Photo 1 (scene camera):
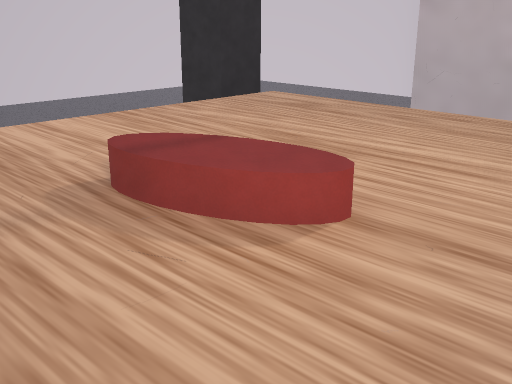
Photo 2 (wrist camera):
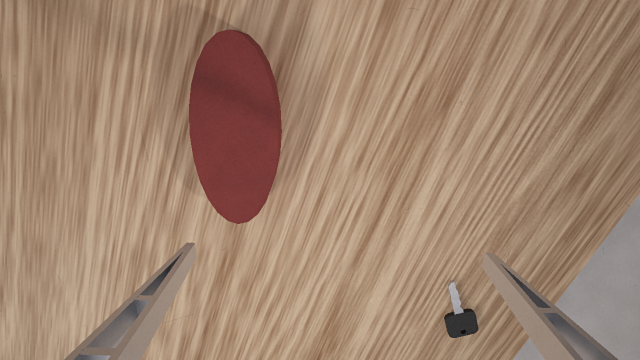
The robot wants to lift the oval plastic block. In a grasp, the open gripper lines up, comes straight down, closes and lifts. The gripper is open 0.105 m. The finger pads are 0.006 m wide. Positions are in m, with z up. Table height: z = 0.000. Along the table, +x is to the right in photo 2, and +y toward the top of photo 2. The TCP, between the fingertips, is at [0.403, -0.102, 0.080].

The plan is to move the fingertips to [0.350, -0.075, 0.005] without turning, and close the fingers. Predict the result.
It's held firmly, and lifts cleanly.

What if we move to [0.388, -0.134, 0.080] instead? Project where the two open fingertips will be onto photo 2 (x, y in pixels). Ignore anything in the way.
[171, 317] and [434, 325]

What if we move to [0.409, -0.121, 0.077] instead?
[221, 285] and [488, 294]

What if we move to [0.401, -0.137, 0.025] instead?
[235, 246] and [425, 253]

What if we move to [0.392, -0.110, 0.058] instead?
[192, 236] and [434, 244]

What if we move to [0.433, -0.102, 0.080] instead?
[279, 250] and [565, 259]

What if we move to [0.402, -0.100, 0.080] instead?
[192, 244] and [482, 254]

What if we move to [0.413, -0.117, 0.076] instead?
[230, 276] and [497, 285]

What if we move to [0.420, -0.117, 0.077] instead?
[247, 277] and [516, 286]
